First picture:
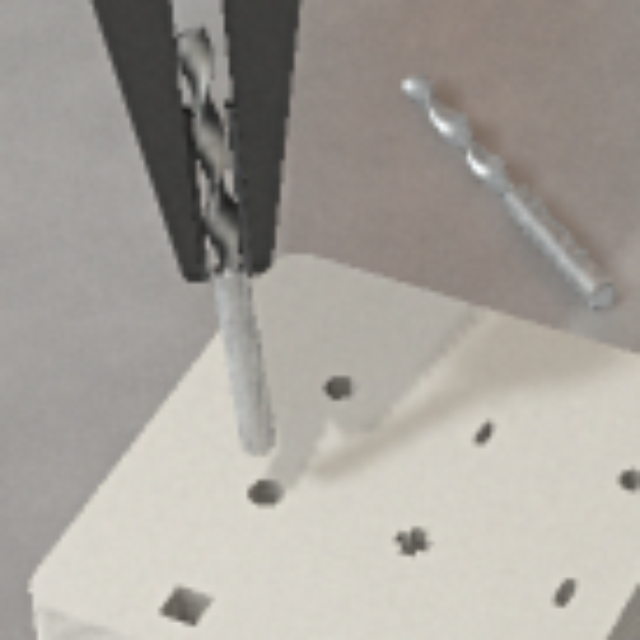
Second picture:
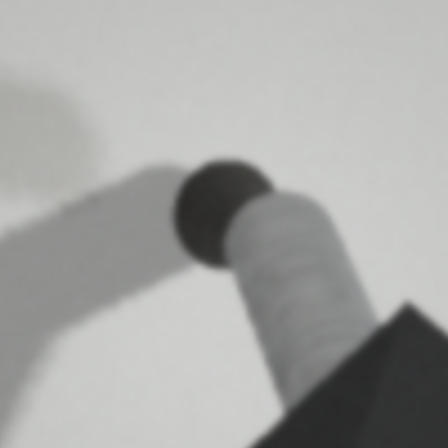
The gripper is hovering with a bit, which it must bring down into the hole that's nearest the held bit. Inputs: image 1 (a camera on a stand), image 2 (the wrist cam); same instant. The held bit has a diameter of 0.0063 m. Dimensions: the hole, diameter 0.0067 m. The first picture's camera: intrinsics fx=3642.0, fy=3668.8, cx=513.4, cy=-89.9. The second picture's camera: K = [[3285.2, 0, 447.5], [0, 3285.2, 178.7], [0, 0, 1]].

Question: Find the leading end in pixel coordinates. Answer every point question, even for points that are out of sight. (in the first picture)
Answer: (259, 448)

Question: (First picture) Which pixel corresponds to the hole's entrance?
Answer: (266, 492)

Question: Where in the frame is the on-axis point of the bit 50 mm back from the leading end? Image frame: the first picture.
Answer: (215, 185)

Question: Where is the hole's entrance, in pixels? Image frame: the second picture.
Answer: (227, 214)

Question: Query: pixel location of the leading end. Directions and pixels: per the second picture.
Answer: (280, 240)

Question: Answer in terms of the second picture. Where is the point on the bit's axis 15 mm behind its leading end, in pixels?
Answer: (322, 341)

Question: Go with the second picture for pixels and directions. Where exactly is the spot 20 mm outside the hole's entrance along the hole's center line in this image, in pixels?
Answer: (340, 233)

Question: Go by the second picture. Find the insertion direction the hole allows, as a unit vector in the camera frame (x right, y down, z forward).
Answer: [-0.36, -0.04, 0.93]

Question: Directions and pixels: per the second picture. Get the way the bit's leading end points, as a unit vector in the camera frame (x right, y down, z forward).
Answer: [-0.19, -0.33, 0.92]

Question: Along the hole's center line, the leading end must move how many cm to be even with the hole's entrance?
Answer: 1.01 cm

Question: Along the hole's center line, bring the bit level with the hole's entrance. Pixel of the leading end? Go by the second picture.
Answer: (226, 230)

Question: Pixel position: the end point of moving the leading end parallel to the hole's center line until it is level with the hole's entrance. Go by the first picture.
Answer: (262, 490)

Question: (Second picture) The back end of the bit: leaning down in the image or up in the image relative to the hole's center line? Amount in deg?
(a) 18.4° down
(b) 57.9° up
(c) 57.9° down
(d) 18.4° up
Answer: a

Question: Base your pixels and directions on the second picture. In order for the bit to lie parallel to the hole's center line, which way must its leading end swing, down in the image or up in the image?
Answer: down

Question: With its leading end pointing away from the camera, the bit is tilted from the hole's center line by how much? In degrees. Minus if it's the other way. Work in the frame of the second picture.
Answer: 6.3

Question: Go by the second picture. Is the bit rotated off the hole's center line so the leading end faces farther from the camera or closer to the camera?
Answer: farther

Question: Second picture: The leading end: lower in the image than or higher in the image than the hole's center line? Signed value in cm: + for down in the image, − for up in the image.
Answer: 0.09

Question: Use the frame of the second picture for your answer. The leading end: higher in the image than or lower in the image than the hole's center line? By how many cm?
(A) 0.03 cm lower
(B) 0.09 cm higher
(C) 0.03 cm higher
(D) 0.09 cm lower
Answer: D
